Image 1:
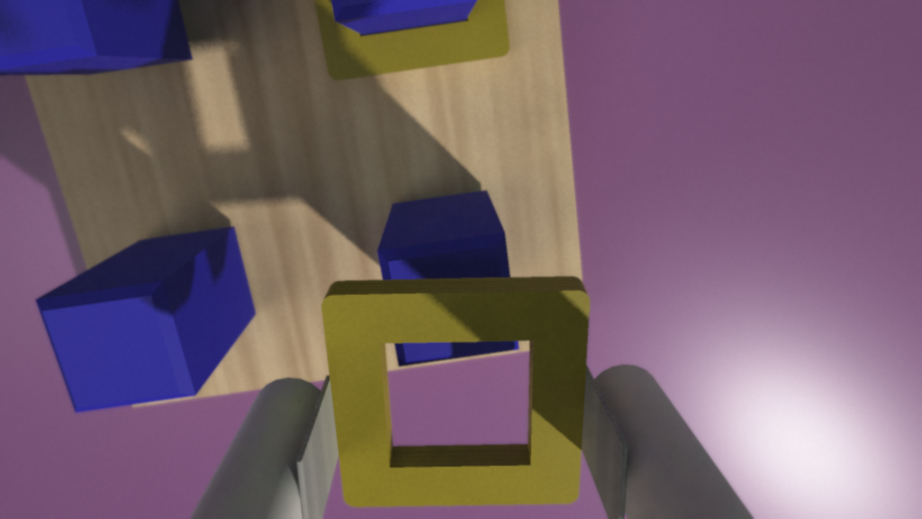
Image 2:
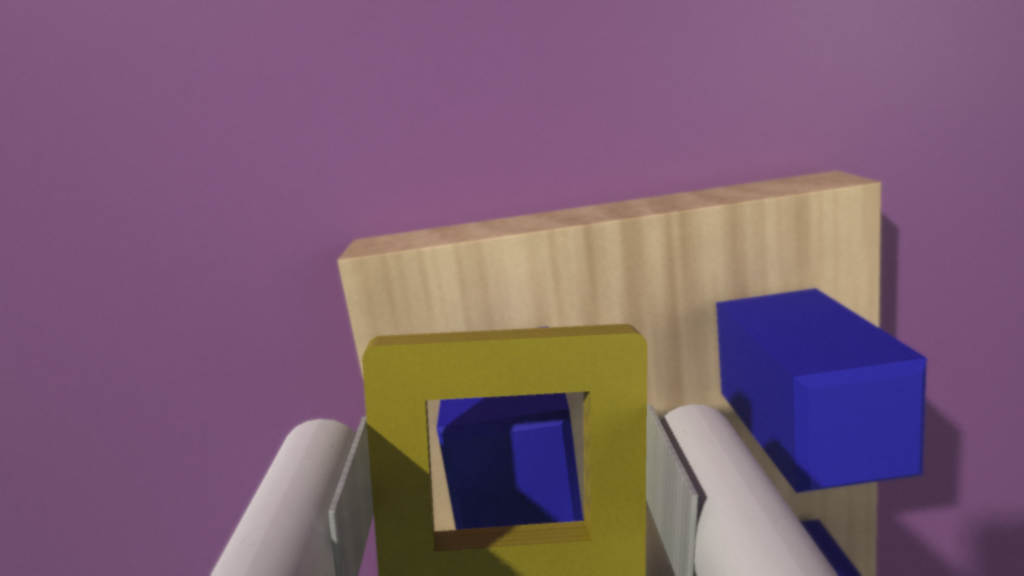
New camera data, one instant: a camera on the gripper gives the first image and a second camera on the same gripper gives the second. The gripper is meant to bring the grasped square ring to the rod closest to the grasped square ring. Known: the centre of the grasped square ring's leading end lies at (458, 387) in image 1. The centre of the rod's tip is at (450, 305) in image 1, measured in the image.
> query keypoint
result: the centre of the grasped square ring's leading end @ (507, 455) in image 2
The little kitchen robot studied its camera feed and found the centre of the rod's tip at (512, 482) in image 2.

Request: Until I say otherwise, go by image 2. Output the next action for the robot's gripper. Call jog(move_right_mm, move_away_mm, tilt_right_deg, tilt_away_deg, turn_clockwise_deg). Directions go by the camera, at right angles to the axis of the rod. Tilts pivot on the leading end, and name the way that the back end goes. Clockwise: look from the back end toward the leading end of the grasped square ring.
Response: jog(0.5, 12.3, -3, 5, -6)
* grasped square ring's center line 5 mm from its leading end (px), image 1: (458, 402)
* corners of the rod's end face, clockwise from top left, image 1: (388, 261), (497, 246), (509, 346), (405, 361)
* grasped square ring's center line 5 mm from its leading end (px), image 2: (510, 469)
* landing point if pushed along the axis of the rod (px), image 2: (505, 424)
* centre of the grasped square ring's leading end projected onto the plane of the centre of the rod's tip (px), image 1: (456, 360)
